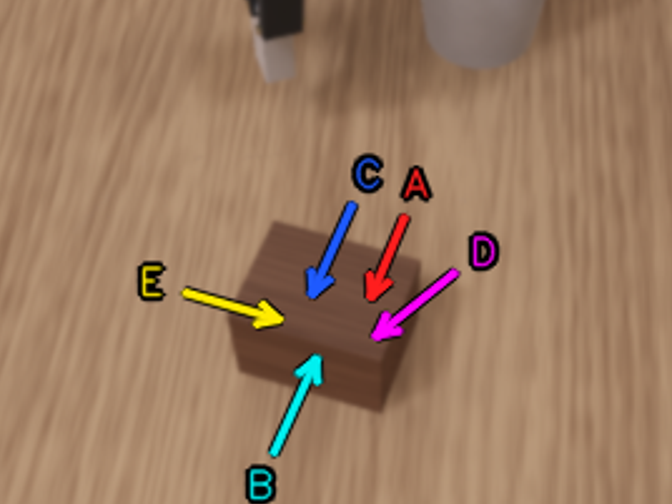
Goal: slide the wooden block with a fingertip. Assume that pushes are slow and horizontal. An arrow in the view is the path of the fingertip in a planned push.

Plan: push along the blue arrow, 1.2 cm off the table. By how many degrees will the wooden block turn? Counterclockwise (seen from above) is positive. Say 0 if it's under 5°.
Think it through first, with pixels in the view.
The push goes from (352, 205) to (312, 293).
In the view, it goes mostly down.
The center of mass is at (327, 317). Projected to the push's height, it's at (328, 329).
The push's line passes left of the center of mass.
Pushing down, left of the center of mass, turns it counterclockwise.
Answer: 22
